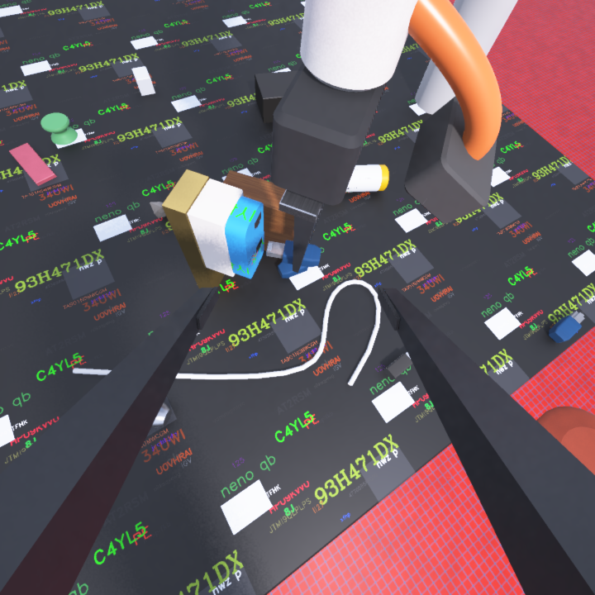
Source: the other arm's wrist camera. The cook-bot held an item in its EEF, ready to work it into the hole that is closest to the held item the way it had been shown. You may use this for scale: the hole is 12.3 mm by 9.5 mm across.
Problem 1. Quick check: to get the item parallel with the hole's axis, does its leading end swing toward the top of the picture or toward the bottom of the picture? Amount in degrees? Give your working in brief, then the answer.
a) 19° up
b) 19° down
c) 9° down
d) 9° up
Leading end at (267,248)
30 mm back along its center line: (300,254)
If it were straight, that would be at (299,259)
The difference has a component of 5.6 px toward the top of the picture
At about 1.14 px/mm, that's 5.6 / 1.14 = 4.9 mm
Its back end leans asin(4.9 / 30) = 9° that way, so its leading end points toward the bottom of the picture
Answer: d
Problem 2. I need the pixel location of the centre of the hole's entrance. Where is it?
(259,245)
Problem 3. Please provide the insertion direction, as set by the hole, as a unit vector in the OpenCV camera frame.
[-0.94, -0.34, 0.07]
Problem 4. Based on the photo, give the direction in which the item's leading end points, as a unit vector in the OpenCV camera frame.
[-0.99, -0.17, 0.00]
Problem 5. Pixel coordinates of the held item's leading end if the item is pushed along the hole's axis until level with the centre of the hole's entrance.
(259,245)
